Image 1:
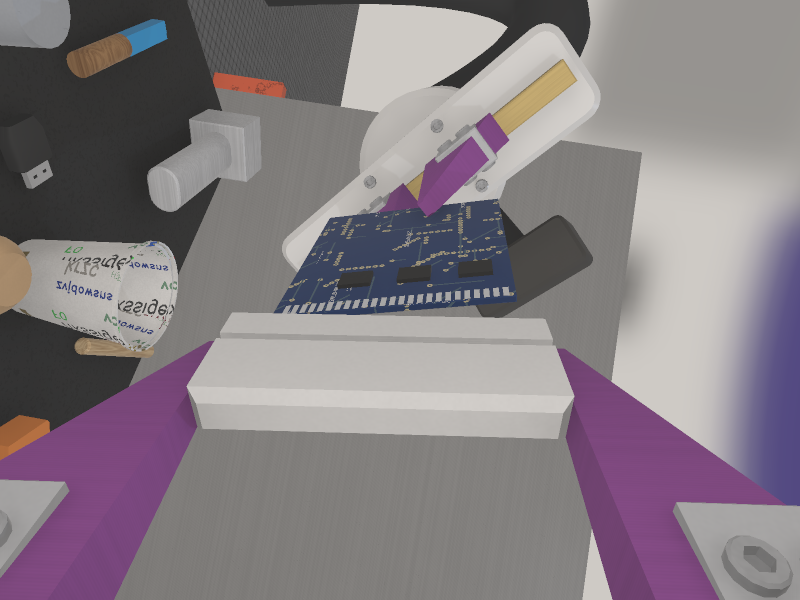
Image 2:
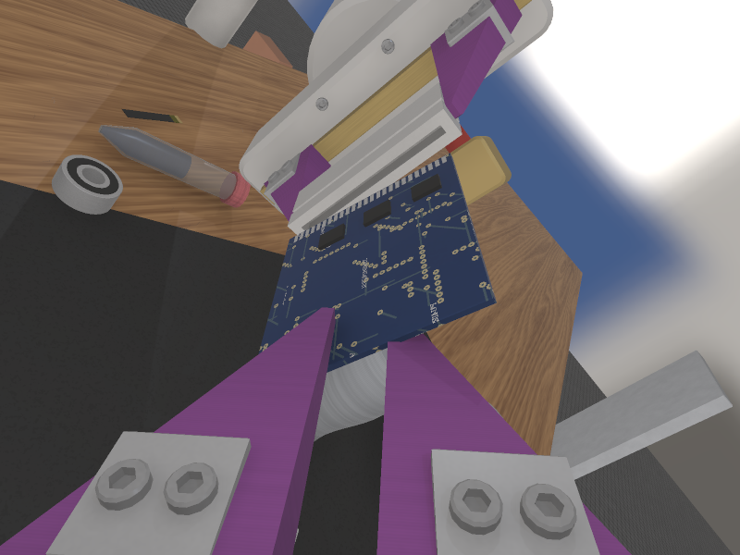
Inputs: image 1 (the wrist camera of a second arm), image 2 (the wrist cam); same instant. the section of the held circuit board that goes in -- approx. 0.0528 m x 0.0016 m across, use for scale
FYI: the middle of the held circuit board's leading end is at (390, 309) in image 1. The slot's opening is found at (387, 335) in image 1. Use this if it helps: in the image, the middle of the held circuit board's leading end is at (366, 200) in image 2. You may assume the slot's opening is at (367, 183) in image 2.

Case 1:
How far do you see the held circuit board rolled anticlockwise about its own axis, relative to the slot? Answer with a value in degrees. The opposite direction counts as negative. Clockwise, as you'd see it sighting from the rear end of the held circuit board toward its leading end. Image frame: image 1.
-8.8
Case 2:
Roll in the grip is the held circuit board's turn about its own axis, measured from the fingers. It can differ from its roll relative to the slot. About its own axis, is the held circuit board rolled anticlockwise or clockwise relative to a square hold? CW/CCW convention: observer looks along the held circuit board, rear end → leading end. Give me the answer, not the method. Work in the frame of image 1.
anticlockwise
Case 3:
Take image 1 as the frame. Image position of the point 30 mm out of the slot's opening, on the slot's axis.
(394, 266)
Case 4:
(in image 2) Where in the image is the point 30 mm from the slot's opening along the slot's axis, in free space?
(360, 242)
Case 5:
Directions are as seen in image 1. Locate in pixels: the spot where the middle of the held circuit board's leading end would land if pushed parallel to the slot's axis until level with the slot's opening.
(387, 334)
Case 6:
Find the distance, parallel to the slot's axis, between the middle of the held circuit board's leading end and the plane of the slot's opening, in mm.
9.4 mm
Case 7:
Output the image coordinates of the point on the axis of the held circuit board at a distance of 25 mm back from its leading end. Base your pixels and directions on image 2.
(364, 250)
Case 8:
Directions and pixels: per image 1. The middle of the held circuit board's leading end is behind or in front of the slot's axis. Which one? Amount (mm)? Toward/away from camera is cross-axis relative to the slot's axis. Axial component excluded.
0.2 mm in front
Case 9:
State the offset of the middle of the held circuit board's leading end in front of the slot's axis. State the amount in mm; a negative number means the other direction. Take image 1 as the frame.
0.2
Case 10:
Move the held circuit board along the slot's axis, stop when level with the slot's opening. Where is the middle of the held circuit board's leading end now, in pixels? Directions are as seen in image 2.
(368, 184)
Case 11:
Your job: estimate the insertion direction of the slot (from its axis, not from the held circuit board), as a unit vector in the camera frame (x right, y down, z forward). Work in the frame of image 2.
[0.06, -0.64, 0.77]
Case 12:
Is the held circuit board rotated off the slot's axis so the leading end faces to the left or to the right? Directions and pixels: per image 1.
left
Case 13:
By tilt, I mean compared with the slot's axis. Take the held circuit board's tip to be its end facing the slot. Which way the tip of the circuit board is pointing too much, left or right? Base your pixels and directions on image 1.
It points too much to the left.
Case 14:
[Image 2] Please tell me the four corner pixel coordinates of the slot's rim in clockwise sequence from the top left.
(301, 227), (440, 125), (446, 132), (307, 233)
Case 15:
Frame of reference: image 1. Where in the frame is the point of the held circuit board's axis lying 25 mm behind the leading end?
(401, 258)
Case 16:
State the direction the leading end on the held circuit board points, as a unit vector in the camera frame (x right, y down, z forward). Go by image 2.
[0.01, -0.61, 0.79]
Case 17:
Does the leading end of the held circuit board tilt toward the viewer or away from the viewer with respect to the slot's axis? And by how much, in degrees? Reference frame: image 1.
0.4° away
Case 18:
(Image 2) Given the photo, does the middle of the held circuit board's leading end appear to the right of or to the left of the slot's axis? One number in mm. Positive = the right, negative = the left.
0.1
